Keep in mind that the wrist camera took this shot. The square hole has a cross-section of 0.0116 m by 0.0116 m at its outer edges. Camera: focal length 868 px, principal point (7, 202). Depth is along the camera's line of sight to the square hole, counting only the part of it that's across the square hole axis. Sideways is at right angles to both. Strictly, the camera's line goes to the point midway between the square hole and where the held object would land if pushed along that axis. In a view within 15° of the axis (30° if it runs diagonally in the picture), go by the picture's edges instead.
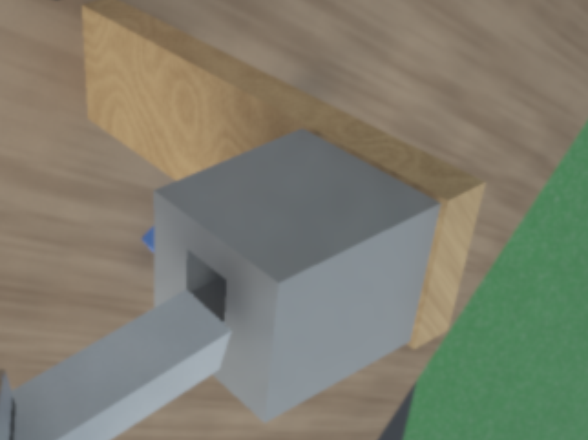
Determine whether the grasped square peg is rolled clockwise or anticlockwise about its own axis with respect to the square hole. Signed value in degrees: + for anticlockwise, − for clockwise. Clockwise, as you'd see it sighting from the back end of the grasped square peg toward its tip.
-11
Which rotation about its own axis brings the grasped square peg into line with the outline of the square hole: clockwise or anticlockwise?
Anticlockwise
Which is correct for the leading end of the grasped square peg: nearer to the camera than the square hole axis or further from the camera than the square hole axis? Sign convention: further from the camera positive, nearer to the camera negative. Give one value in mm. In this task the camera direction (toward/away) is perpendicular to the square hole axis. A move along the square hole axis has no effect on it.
-6.3
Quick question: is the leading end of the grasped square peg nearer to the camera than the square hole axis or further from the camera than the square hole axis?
Nearer
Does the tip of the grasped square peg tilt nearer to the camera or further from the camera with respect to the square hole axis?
Further
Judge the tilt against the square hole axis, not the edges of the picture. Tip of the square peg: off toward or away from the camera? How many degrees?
Away, 4°
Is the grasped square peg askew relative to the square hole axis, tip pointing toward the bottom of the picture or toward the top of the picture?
Up
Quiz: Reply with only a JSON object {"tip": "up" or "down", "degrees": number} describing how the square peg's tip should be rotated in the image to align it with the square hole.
{"tip": "down", "degrees": 4}
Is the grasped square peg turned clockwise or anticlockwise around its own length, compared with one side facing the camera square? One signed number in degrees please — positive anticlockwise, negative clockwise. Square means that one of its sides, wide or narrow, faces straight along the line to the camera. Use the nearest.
25
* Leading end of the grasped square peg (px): (204, 328)
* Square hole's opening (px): (205, 287)
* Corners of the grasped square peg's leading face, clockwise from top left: (187, 288), (233, 329), (220, 368), (178, 327)
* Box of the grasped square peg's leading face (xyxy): [178, 288, 233, 368]
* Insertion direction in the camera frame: [0.87, -0.35, 0.35]
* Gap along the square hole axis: 7.8 mm
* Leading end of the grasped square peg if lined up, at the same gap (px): (172, 303)
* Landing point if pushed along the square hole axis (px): (237, 311)
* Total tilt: 6 degrees
